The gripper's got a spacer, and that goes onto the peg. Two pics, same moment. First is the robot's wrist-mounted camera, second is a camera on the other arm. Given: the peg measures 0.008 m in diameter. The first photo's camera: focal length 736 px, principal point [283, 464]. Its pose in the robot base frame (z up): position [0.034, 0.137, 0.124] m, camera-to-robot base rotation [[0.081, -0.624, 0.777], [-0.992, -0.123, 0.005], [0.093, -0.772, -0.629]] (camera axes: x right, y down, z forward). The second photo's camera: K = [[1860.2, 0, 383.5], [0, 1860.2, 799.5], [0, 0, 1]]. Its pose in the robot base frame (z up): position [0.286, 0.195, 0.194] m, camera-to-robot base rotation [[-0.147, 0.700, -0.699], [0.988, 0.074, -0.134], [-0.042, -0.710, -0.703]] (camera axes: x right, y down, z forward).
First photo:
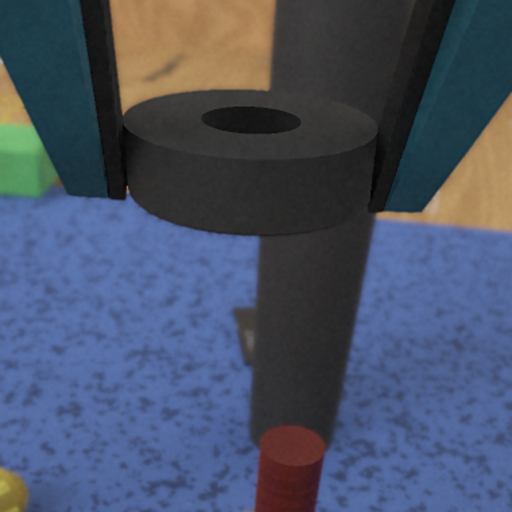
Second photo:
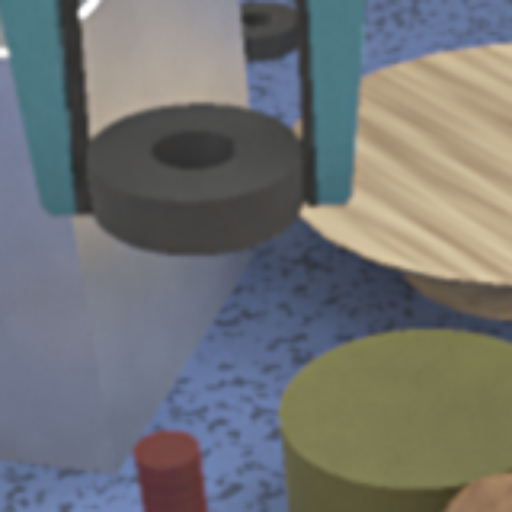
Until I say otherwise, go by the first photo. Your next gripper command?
Swing the spacer's rear end 3° right, pivoting on its lower end. Move the spacer 7.2 mm right and 1.0 mm away from the camera. Then slide it straight on.
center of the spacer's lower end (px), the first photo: [250, 190]
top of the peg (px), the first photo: [293, 445]
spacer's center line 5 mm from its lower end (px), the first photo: [251, 134]
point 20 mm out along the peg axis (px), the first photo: [312, 295]
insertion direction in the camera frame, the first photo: [-0.09, 0.77, 0.63]
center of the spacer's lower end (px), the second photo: [198, 205]
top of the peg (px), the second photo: [166, 449]
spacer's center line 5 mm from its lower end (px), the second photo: [195, 161]
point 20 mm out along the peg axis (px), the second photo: [144, 297]
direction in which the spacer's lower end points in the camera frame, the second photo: [0.00, 0.71, 0.70]
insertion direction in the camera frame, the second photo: [0.04, 0.71, 0.70]
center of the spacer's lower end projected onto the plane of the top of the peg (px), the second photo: [227, 445]
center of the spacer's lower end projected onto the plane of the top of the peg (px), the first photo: [233, 444]
